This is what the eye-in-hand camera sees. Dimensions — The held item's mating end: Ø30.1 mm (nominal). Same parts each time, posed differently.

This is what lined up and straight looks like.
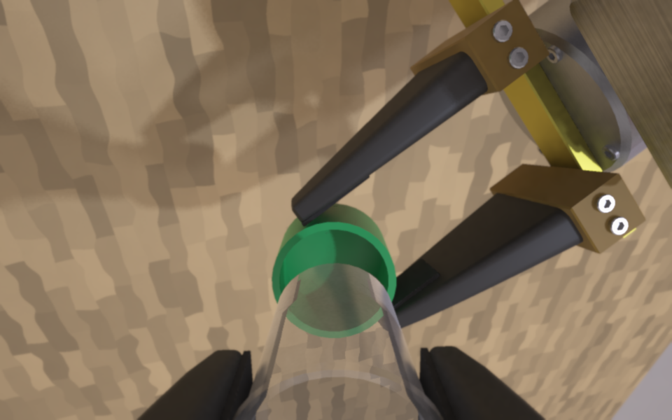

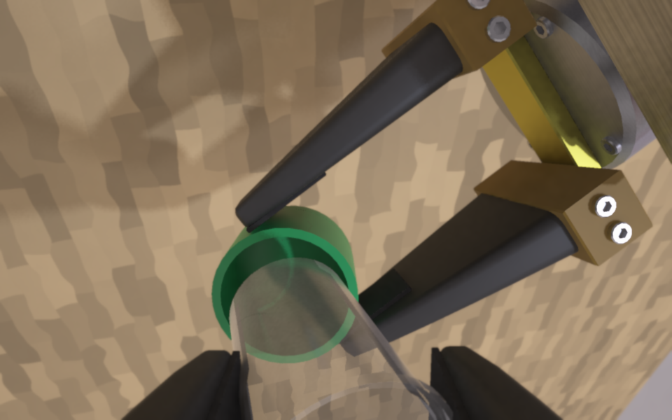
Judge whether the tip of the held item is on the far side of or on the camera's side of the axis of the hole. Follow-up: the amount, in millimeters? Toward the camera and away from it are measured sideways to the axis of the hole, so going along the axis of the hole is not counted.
1.1 mm to the far side

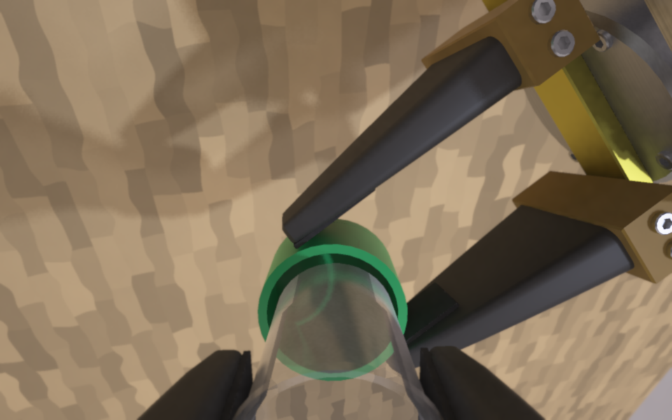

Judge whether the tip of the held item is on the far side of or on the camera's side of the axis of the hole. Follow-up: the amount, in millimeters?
0.7 mm to the far side

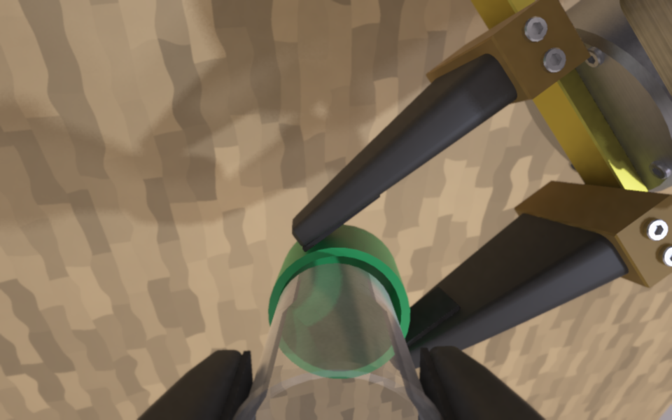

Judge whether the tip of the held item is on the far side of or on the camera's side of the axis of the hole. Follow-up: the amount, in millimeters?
2.0 mm to the camera's side
